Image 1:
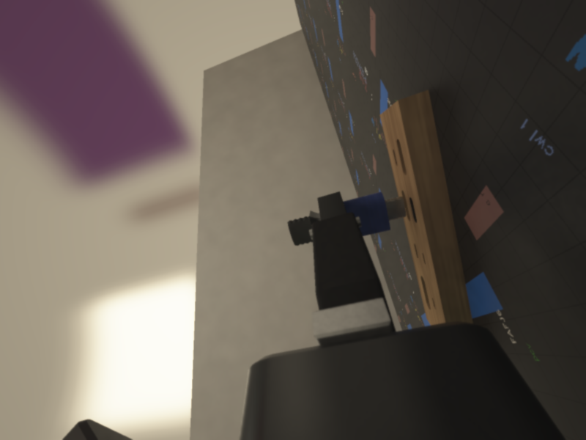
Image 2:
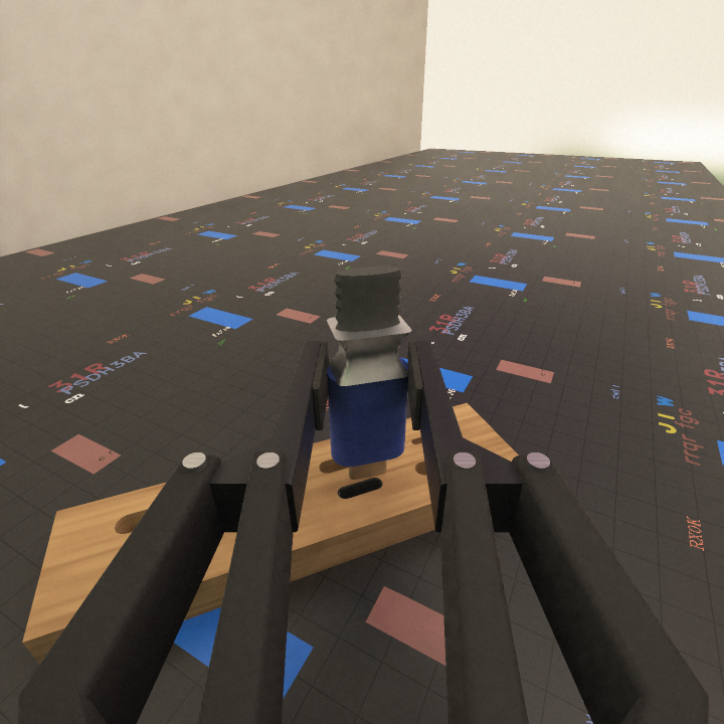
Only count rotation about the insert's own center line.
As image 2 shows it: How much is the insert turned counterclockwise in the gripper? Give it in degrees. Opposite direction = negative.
16
